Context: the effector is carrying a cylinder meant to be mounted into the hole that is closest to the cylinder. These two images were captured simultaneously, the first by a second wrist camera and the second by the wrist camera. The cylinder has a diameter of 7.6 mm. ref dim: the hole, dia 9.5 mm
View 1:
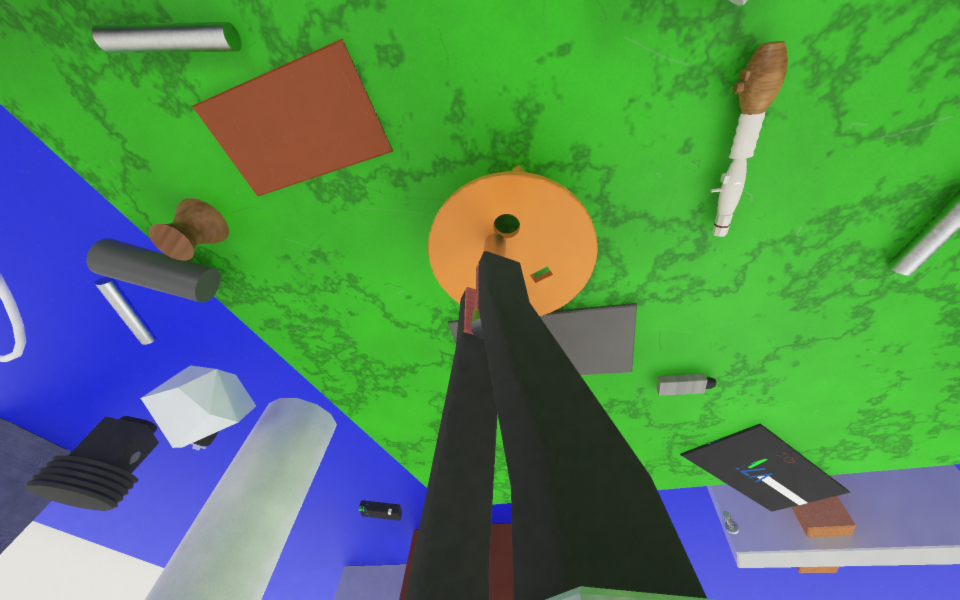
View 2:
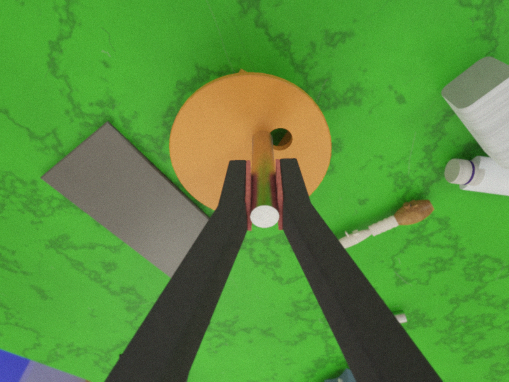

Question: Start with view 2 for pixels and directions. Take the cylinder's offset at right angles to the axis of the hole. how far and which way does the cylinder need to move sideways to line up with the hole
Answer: 7 mm right
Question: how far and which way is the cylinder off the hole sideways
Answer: 7 mm left
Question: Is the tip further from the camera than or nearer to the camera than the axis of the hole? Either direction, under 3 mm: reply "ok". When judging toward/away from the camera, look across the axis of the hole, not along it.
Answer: ok
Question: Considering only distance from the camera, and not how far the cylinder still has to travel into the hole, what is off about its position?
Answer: It is too close to the camera
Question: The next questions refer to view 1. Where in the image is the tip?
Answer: (495, 243)
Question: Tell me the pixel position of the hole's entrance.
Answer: (506, 226)
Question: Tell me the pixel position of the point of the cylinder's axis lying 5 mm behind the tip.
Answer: (494, 250)
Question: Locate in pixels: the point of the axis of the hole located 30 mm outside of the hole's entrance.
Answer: (502, 275)
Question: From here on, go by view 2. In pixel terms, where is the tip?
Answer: (262, 139)
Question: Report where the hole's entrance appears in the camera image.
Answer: (279, 139)
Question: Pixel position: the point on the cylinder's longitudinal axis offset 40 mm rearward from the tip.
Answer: (264, 206)
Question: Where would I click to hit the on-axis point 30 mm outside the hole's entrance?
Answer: (285, 184)
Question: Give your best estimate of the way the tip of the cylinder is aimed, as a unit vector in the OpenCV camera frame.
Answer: [0.00, -0.58, 0.81]
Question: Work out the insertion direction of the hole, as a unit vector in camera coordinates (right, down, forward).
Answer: [0.00, -0.58, 0.81]
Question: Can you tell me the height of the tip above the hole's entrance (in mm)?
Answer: 2 mm
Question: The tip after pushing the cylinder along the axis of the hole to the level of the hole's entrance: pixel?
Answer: (262, 137)
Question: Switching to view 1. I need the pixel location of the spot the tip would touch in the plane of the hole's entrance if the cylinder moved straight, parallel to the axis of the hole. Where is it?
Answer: (495, 240)
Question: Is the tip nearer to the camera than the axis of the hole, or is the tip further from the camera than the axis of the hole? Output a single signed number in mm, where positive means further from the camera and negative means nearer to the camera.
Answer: 6
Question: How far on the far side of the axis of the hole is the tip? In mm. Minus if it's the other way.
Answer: 6
